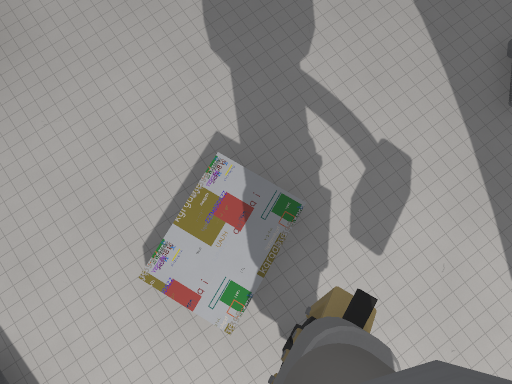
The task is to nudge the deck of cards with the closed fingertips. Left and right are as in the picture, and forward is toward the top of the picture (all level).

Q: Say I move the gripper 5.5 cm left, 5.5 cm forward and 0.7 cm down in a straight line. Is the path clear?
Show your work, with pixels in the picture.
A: Path of the gripper's tip: [302, 344] to [218, 256]
Height above the table: 0.7 cm to 0.0 cm
After 3.4 cm, a finger hits the deck of cards at [259, 284].
Answer: No
